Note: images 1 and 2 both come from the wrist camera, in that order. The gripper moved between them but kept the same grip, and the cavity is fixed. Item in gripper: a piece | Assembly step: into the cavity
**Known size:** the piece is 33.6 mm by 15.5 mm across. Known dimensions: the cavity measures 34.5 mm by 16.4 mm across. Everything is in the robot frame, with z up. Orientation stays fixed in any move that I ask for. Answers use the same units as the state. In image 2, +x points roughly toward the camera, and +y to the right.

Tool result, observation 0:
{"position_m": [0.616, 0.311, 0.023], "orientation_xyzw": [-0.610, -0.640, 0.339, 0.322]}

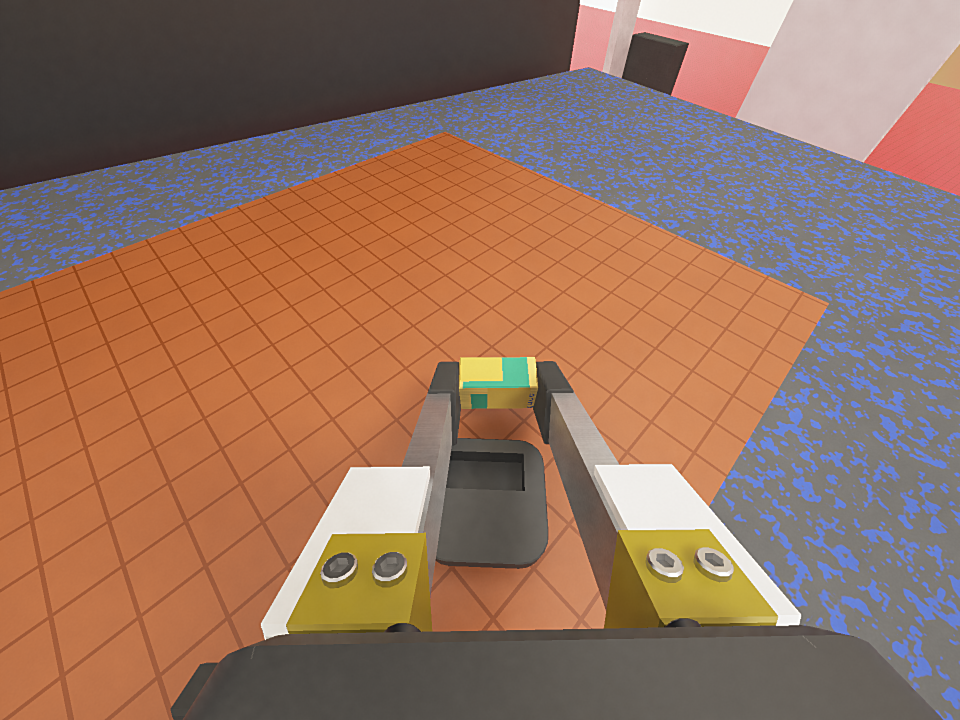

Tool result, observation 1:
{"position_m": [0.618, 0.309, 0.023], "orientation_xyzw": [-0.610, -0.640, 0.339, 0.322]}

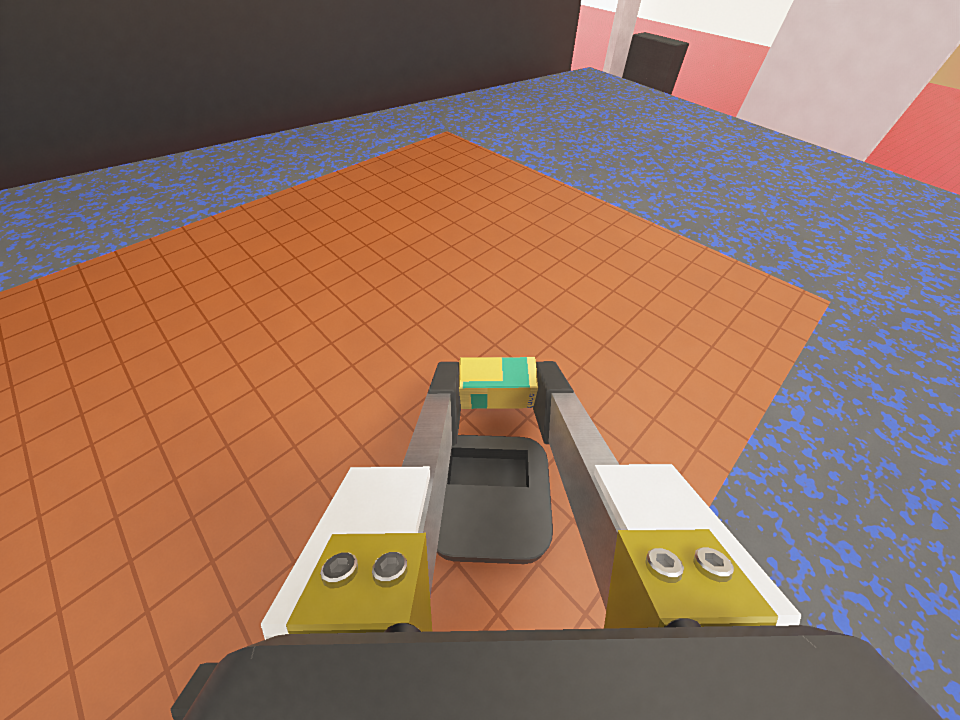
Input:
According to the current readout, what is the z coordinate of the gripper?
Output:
0.023

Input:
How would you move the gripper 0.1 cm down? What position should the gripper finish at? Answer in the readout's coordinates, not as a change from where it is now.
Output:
[0.618, 0.309, 0.022]

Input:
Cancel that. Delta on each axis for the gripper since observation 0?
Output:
[0.002, -0.002, 0.000]
